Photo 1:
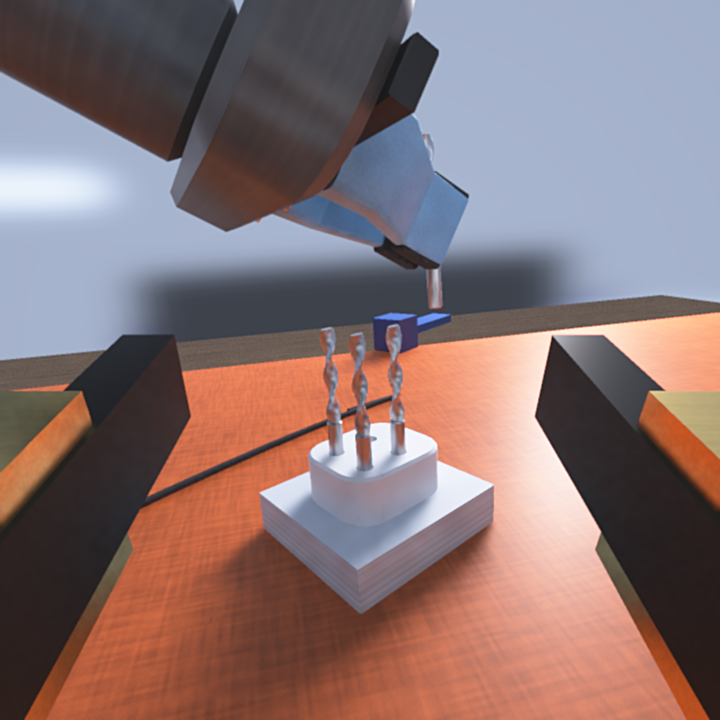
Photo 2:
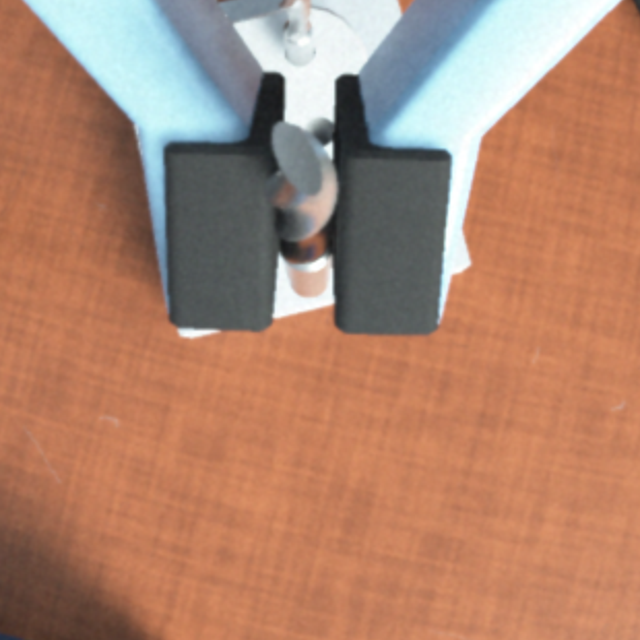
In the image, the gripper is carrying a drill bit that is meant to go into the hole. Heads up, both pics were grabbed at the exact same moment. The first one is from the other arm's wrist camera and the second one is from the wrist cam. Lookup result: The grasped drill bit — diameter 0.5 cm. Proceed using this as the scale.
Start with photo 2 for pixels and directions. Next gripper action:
Move the drill bit 0.6 mm right and 29.0 mm up in the image. Then slide it straight in.
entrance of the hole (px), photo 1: (369, 439)
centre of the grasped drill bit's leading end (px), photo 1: (435, 307)
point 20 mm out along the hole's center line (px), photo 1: (366, 385)
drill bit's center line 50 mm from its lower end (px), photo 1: (427, 157)
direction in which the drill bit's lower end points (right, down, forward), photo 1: [0.10, 0.96, 0.26]
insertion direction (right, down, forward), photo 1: [0.06, 0.96, 0.26]
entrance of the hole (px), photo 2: (319, 131)
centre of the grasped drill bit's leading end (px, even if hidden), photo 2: (309, 278)
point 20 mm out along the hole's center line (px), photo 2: (317, 99)
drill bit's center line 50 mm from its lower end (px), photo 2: (299, 184)
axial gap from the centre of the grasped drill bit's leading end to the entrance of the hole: 44.0 mm
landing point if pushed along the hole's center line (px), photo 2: (316, 301)
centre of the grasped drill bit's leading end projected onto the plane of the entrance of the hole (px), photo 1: (437, 421)

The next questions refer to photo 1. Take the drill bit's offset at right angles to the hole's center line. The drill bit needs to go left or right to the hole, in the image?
Left

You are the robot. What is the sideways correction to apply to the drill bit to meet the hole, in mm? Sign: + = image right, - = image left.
-25.3 mm

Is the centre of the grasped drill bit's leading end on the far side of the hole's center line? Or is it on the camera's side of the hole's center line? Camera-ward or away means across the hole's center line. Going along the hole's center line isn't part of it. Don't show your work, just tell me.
far side

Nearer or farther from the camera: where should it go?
nearer
